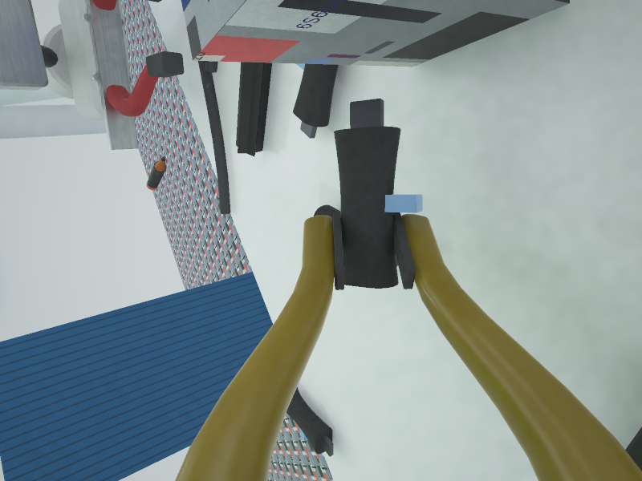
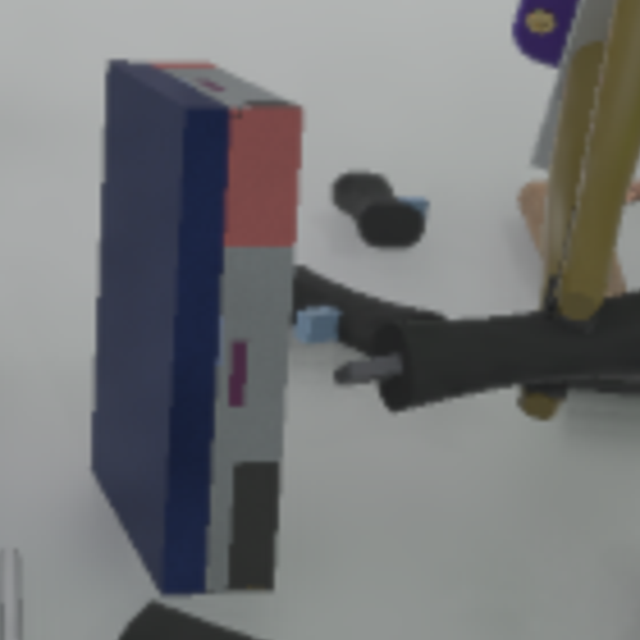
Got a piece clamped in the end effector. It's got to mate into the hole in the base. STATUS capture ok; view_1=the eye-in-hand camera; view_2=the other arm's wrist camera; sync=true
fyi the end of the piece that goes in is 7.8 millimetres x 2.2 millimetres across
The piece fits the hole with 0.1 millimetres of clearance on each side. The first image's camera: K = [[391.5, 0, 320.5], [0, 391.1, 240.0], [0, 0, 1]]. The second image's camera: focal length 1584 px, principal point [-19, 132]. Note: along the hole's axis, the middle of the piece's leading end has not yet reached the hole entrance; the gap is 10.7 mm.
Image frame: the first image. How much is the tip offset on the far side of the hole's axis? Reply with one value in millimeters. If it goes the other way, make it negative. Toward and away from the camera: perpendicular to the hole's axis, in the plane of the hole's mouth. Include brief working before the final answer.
The first image: tip at [366, 100], hole at [378, 47]
The second image: tip at [341, 374], hole at [253, 377]
Let g be the gap along the axis, d the offset away from the first image's camera, and s the offset to the right in the first image
s ≈ -4.1 mm
In the first image it looks 10.9 mm out along the axis: 0.97 g + 0.25 d + 0.01 s = 10.9
In the second image it looks 0.0 mm across the axis (down is positive): 0.88 d + 0.47 s = 0.0
Solving: g = 10.7 mm, d = 2.2 mm
Answer: 2.2
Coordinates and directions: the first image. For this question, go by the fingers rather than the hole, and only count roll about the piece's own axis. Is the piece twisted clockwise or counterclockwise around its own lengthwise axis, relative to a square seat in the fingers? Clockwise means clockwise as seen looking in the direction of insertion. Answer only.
counterclockwise
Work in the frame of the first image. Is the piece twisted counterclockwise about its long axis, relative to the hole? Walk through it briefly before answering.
Across its tip, its midline runs from [351, 102] to [382, 99]
Matched to the hole, that would run from [356, 103] to [377, 97]
So it's rolled about 29° clockwise
Answer: no
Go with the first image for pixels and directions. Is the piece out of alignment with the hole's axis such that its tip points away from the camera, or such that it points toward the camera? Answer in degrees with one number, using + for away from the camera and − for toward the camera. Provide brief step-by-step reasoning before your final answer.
If it were straight, the piece would be seen about 82° from end-on
It's seen about 78° from end-on
Its tail end leans 82 - 78 = 4° toward the camera, so its tip points away from the camera
Answer: 4
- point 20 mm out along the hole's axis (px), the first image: [388, 137]
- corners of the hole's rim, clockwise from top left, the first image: [363, 53], [386, 41], [395, 41], [371, 53]
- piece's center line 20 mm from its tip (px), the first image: [366, 185]
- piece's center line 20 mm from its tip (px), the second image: [486, 354]
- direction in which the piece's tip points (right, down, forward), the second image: [-0.99, 0.12, -0.09]
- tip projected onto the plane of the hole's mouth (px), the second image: [264, 376]
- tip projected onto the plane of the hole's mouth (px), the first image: [361, 53]
